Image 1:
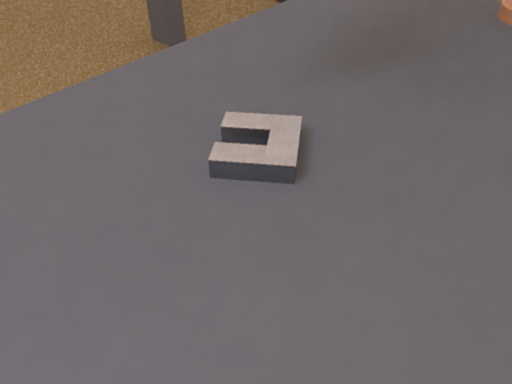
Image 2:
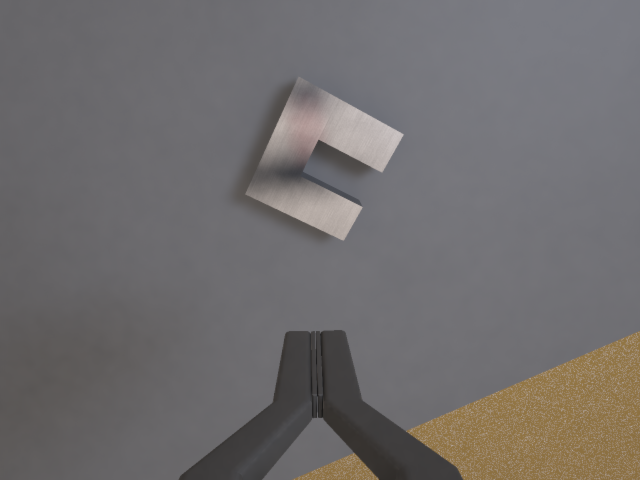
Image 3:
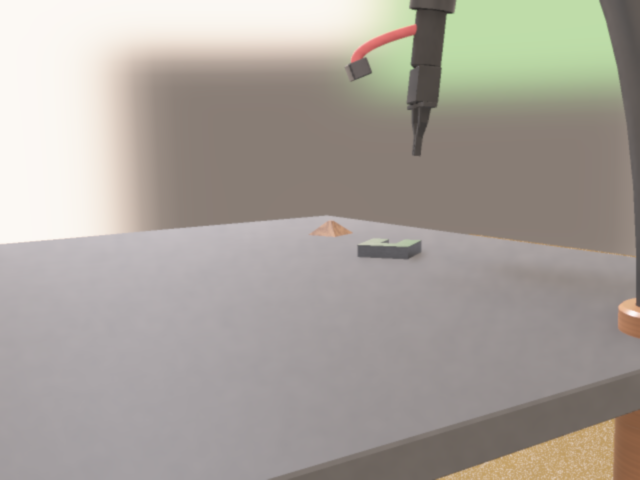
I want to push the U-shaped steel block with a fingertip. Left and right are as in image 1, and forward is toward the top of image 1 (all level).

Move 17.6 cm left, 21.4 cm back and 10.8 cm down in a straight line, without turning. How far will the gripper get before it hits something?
All the way
